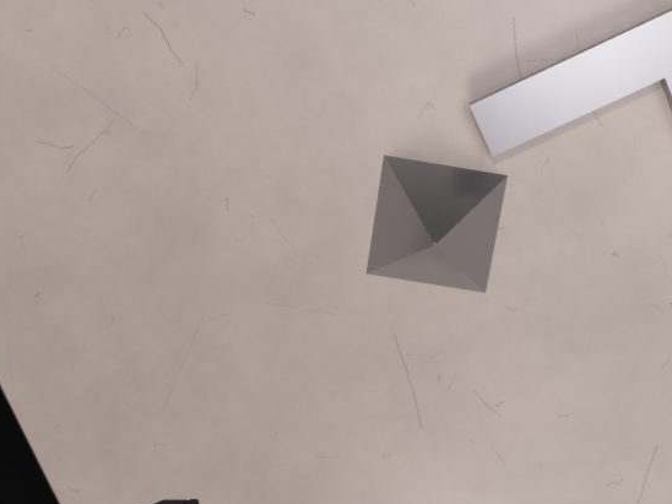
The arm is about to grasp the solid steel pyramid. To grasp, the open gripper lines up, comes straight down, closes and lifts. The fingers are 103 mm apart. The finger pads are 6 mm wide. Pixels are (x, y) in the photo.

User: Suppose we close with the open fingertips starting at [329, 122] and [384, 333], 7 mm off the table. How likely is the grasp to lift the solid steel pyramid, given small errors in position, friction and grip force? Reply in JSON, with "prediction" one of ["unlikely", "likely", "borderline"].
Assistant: {"prediction": "unlikely"}
